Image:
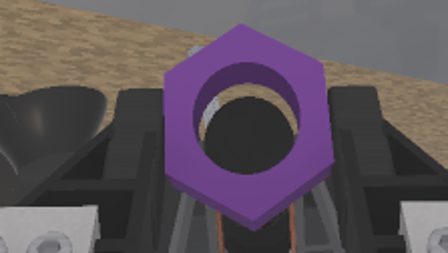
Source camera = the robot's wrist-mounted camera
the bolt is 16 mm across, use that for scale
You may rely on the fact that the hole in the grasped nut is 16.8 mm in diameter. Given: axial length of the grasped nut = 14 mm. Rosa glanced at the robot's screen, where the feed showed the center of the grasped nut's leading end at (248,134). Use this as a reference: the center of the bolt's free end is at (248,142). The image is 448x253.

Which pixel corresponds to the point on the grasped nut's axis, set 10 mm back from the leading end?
(247,121)
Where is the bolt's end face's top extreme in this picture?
(248,98)
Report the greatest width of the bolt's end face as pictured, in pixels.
90 px
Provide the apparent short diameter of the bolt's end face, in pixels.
85 px
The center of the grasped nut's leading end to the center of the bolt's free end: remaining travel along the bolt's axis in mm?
Can't tell exactly when looking along the axis: probably 0 to 14 mm. A look from the side would help.
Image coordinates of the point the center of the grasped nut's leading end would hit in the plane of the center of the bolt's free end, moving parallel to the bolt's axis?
(248,137)
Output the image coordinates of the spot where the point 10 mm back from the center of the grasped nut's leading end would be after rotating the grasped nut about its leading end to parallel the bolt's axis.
(246,121)
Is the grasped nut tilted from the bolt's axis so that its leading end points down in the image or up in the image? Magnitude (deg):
0°
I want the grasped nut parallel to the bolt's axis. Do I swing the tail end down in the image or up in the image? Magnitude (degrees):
0°
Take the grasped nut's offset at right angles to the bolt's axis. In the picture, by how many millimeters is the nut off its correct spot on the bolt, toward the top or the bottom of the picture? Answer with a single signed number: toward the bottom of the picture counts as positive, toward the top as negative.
-0.8 mm
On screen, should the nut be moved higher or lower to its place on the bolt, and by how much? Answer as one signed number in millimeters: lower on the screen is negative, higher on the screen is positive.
-0.8 mm
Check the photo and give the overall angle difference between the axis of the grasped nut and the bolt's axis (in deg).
0°
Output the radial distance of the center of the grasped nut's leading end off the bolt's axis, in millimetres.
0.8 mm
